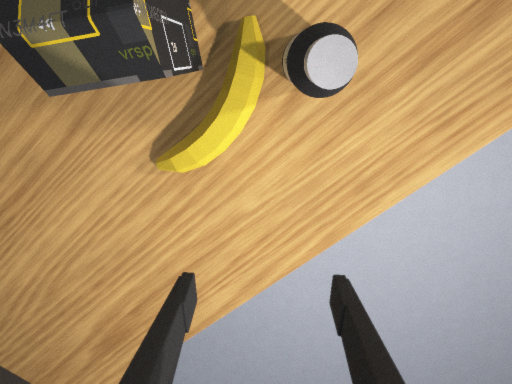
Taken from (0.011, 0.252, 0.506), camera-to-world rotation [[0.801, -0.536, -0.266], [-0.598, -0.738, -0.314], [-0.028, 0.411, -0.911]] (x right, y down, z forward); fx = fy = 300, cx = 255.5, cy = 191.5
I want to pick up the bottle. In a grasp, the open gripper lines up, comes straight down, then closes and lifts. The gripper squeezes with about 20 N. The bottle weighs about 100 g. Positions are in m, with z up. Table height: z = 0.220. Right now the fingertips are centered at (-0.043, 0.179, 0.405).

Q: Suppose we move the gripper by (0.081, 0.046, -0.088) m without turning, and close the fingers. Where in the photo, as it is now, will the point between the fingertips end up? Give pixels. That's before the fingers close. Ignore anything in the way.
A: (330, 68)

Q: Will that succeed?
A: Yes.

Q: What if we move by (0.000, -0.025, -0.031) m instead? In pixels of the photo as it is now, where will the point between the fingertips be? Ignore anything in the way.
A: (289, 277)

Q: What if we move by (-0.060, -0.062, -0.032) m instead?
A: (245, 355)

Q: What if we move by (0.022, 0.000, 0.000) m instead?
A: (306, 263)

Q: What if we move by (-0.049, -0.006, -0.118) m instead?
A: (221, 220)

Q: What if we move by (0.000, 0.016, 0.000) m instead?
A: (241, 263)

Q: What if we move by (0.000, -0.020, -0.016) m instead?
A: (286, 290)
